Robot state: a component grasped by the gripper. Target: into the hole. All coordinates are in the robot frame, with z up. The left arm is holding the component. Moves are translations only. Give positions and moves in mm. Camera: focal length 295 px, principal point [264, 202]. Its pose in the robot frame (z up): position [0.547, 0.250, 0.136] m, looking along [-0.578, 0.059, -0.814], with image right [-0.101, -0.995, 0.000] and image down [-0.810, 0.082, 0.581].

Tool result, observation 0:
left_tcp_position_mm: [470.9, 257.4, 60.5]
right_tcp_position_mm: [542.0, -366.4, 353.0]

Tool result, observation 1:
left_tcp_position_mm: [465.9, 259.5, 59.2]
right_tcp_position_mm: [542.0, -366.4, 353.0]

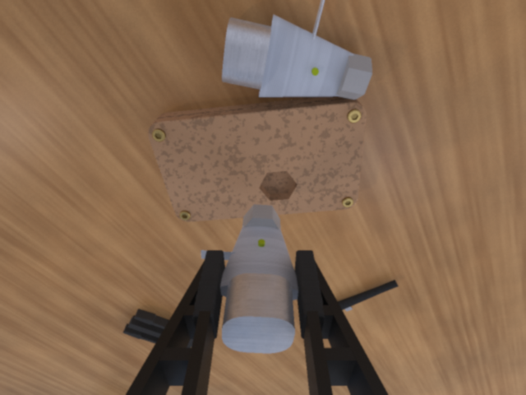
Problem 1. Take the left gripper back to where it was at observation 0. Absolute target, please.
[470.9, 257.4, 60.5]
